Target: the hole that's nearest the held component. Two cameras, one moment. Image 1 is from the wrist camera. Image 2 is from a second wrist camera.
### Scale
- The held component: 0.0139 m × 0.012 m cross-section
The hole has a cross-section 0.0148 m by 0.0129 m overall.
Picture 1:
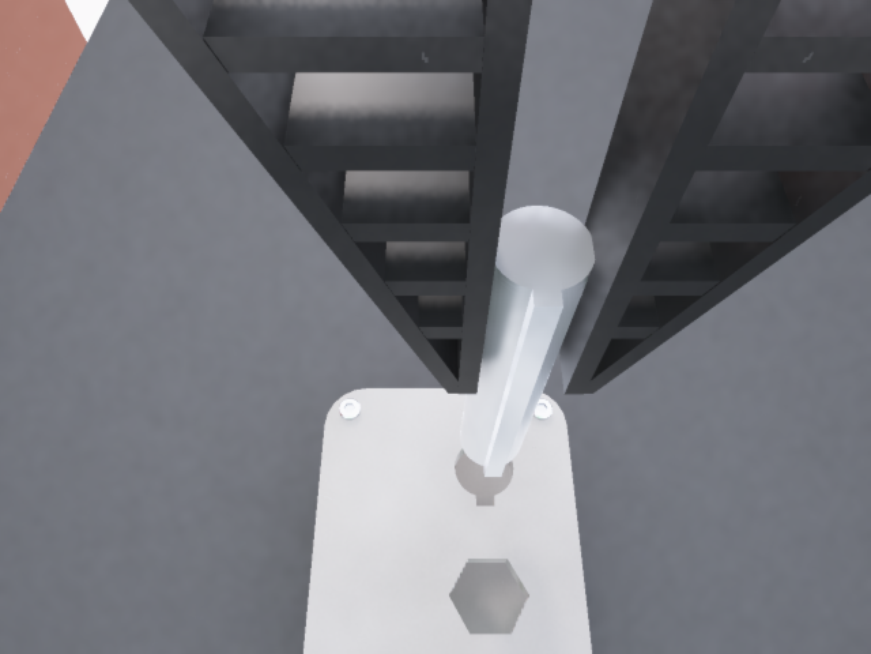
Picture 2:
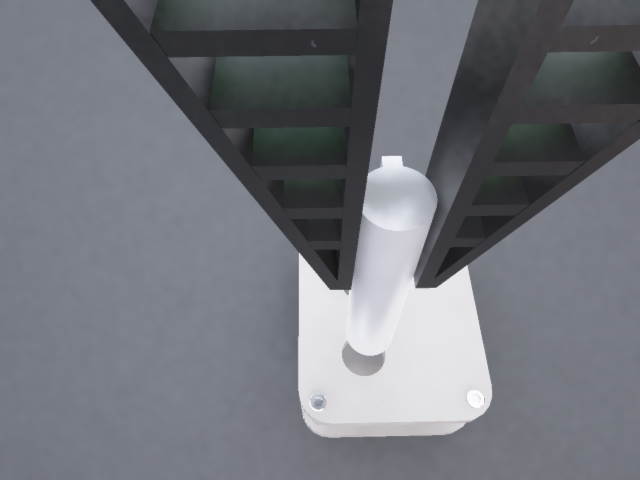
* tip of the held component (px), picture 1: (490, 436)
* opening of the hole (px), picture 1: (484, 467)
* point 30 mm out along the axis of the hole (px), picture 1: (495, 414)
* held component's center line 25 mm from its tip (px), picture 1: (505, 381)
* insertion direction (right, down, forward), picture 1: [0.00, 0.51, 0.86]
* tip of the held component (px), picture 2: (369, 332)
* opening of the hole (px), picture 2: (363, 354)
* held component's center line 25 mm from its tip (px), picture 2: (377, 293)
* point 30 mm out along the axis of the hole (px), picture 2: (373, 316)
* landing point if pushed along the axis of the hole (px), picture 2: (363, 354)
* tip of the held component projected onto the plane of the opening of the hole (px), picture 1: (484, 467)

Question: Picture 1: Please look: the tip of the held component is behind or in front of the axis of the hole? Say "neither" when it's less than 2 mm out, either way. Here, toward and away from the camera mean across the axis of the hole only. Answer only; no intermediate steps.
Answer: neither

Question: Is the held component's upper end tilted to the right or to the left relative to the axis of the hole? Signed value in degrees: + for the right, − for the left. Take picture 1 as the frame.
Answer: 1

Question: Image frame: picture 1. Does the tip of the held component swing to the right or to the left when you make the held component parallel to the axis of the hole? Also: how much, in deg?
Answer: right, 1°
